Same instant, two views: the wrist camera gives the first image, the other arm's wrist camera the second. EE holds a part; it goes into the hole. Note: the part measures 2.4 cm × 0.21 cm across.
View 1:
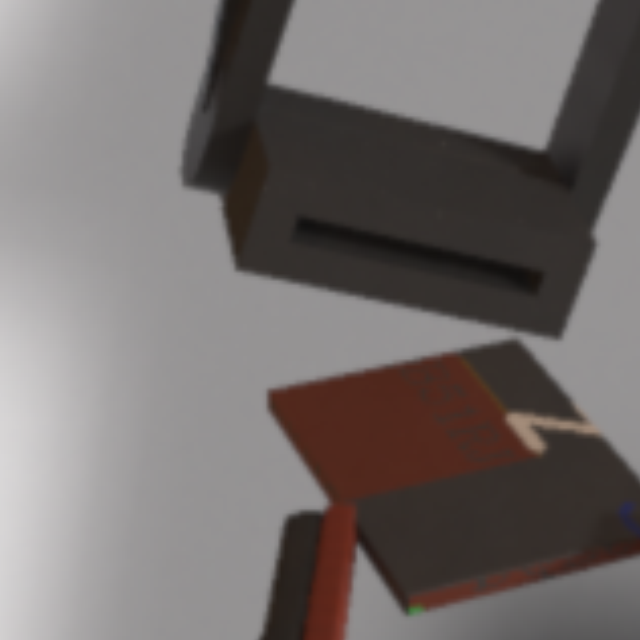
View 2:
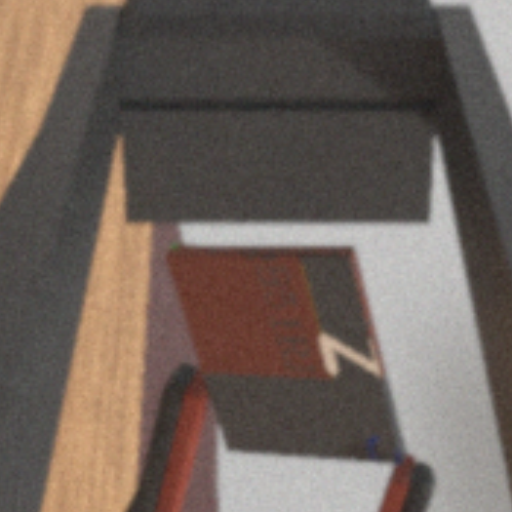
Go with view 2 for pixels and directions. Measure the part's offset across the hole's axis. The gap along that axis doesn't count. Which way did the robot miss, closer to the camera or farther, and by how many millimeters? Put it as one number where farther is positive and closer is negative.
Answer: +6.3 mm
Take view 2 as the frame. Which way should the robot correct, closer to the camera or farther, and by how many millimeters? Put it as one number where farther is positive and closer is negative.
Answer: -6.3 mm
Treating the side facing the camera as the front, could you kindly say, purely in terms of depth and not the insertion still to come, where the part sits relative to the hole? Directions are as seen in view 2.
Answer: Behind it
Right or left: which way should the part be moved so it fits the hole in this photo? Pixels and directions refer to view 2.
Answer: right
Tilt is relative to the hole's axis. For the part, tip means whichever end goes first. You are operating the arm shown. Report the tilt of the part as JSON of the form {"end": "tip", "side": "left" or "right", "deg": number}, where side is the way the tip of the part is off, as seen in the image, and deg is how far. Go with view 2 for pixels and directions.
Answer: {"end": "tip", "side": "left", "deg": 13.1}
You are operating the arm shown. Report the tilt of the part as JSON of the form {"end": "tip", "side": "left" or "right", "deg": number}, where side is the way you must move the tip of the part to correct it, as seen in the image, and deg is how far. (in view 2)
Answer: {"end": "tip", "side": "right", "deg": 13.1}
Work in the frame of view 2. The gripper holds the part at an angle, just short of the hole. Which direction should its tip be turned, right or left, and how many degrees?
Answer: Right, 13.1 degrees
